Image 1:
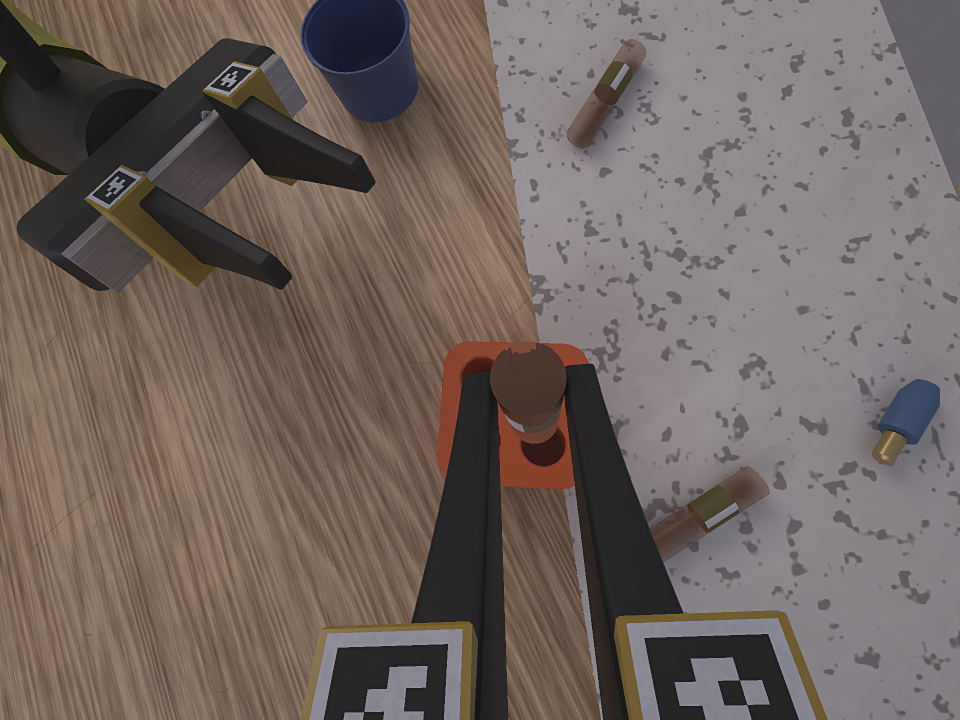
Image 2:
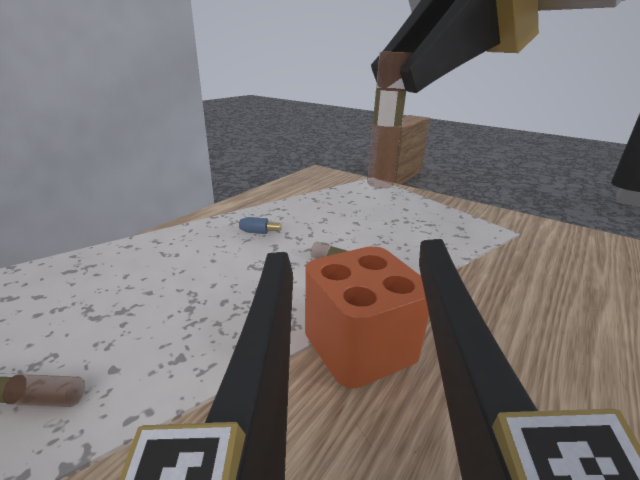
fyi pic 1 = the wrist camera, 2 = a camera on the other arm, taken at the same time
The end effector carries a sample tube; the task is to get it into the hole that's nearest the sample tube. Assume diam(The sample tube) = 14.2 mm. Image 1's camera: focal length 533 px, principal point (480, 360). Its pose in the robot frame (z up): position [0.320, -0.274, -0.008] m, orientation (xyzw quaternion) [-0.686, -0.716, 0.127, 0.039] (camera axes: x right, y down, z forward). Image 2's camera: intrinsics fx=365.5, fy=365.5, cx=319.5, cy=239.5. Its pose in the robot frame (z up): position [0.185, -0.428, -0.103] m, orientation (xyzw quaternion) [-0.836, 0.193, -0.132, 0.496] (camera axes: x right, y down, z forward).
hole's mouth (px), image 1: (543, 443)
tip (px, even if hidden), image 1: (534, 420)
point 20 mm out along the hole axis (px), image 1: (543, 438)
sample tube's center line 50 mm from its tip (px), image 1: (529, 390)
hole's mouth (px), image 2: (372, 261)
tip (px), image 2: (380, 184)
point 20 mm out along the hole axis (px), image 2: (376, 232)
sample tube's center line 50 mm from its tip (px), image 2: (391, 82)
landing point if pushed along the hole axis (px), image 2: (371, 264)
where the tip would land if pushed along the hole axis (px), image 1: (536, 436)

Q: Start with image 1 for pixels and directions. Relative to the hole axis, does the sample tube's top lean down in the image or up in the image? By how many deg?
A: 0.0°

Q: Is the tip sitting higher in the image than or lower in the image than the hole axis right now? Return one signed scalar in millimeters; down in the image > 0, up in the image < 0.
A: -2.8

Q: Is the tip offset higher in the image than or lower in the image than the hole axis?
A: higher
